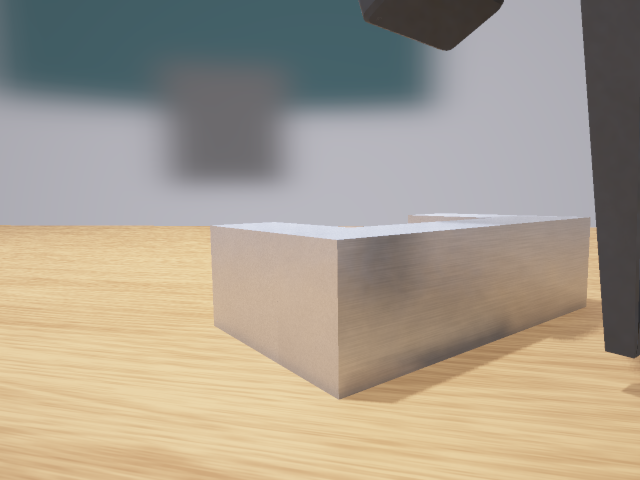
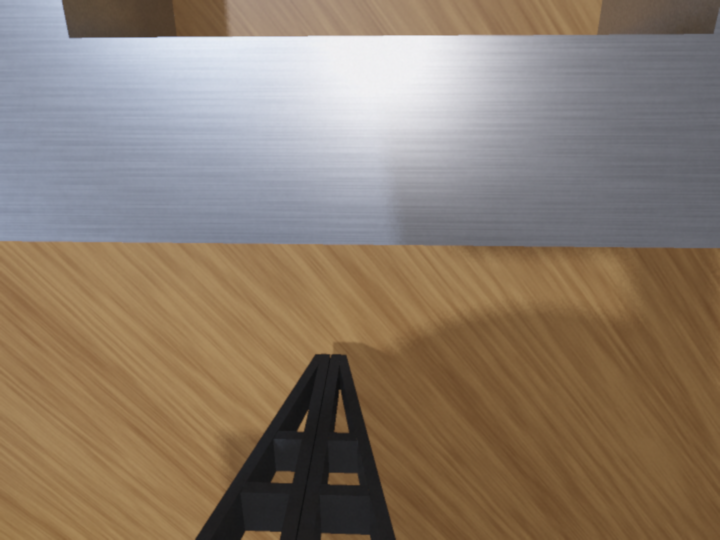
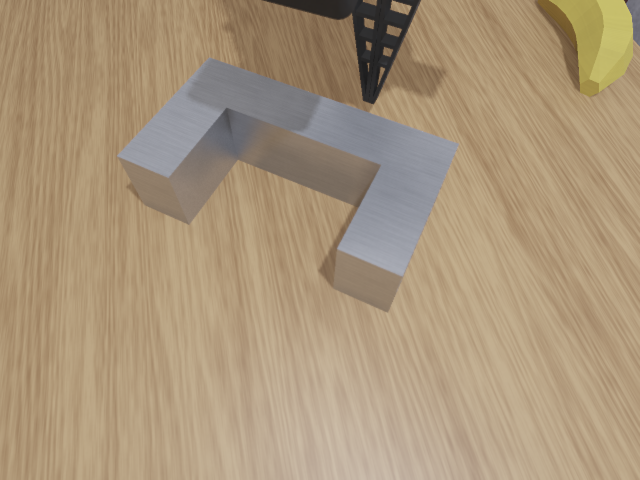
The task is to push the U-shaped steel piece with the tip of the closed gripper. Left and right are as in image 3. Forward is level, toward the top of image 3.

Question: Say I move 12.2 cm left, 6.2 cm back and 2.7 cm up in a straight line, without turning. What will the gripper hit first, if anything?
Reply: The U-shaped steel piece
